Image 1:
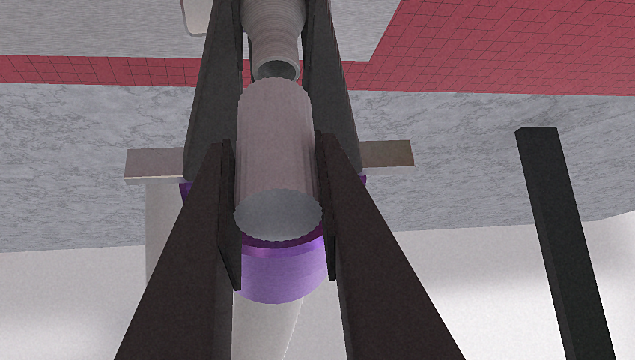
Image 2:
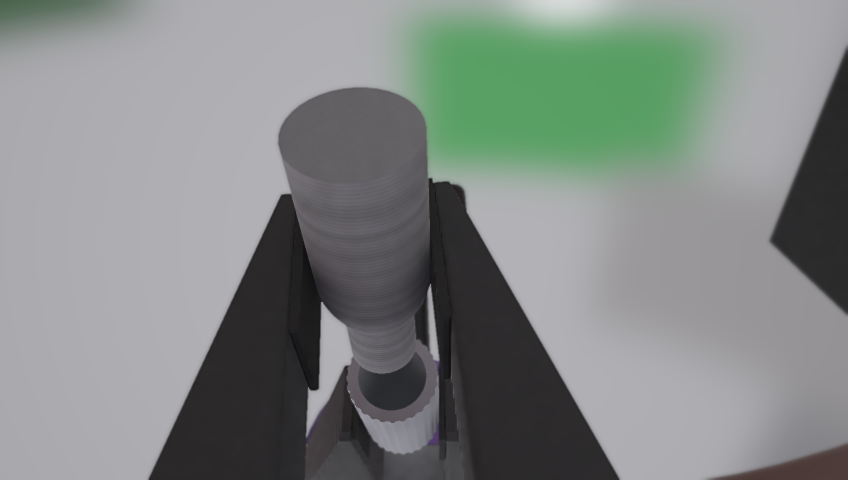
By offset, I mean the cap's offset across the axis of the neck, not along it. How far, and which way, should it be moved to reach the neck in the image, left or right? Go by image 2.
0.7 mm left

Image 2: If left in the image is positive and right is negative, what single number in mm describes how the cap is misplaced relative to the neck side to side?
-0.7 mm

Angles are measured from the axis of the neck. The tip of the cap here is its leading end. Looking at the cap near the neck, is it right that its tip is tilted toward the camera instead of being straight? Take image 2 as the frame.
Yes

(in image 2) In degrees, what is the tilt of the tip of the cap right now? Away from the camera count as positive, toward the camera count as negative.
-12°

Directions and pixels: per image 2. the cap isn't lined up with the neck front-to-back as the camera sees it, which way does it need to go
back, away from the camera

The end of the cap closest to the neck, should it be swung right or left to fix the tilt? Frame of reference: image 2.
It should be swung right.

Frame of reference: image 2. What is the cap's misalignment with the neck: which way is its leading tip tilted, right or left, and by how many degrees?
Left, 2 degrees

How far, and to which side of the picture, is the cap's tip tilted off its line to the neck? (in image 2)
2° to the left
